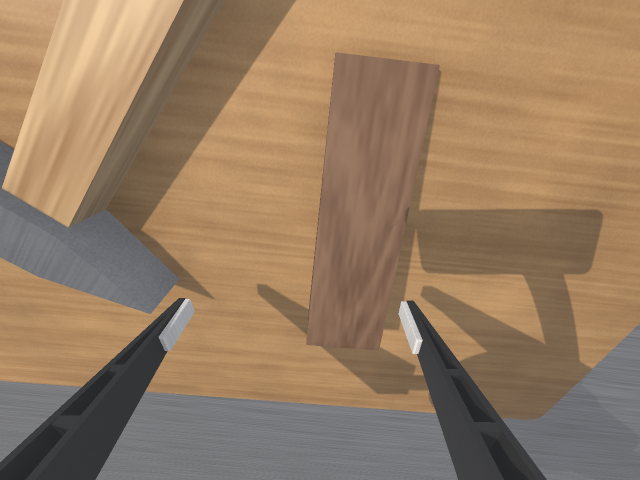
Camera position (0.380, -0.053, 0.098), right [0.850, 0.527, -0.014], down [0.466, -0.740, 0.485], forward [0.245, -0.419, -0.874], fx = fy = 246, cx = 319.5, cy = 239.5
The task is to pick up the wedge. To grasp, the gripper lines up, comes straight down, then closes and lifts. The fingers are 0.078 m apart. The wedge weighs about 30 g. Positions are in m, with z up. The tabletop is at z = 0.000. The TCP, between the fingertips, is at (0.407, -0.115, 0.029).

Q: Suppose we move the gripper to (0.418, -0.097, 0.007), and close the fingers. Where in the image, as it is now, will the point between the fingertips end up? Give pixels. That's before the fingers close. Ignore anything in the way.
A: (344, 252)

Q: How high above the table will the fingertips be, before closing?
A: 0.007 m

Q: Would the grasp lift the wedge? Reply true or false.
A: true
